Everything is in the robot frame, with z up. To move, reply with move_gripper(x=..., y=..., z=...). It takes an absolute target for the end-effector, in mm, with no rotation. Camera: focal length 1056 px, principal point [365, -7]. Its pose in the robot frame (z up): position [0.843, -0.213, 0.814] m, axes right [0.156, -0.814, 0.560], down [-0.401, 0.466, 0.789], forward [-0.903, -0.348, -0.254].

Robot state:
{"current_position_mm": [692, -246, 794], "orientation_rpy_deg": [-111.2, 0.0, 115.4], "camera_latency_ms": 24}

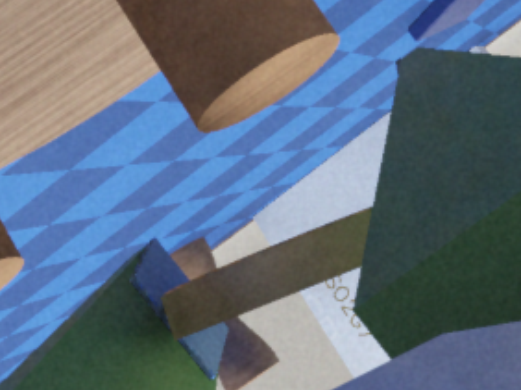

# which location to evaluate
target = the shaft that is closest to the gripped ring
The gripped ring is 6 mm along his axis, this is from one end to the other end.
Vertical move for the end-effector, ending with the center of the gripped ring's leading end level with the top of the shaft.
move_gripper(x=692, y=-246, z=773)
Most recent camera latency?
24 ms
